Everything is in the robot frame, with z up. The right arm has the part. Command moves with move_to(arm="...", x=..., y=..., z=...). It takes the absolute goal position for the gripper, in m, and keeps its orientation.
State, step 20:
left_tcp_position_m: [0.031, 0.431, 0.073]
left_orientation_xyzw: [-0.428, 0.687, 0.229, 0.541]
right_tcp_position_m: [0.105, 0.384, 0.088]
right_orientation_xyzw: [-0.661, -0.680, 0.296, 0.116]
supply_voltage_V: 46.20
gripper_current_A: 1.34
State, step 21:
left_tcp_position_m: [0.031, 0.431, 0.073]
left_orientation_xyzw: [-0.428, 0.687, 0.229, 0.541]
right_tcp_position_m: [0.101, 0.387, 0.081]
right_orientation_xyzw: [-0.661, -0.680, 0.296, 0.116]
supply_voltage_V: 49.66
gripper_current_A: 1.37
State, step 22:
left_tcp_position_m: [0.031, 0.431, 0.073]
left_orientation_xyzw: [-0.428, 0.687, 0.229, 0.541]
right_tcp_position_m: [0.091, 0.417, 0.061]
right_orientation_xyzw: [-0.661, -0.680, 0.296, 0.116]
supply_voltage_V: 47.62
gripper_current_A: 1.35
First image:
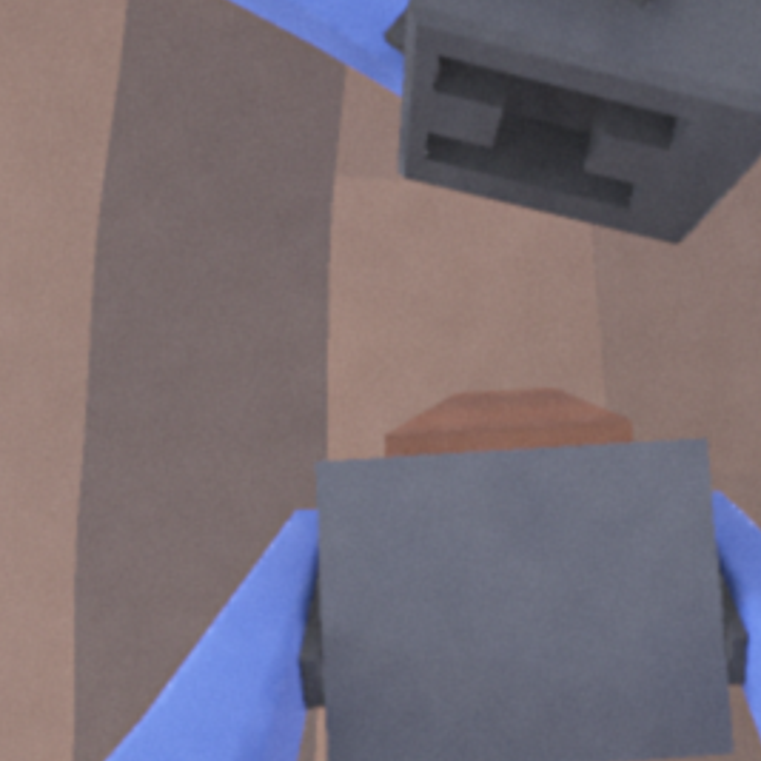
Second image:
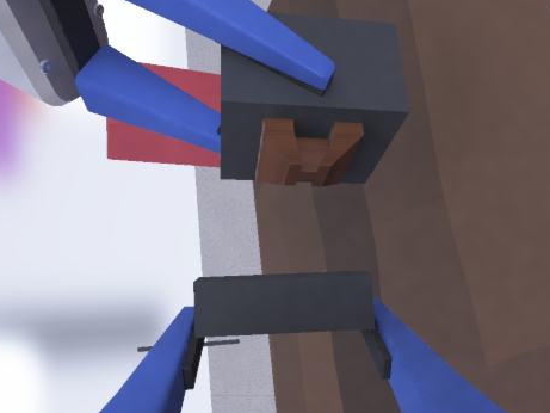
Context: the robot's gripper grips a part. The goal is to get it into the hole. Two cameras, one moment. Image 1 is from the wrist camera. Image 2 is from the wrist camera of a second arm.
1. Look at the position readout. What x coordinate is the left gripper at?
0.031 m
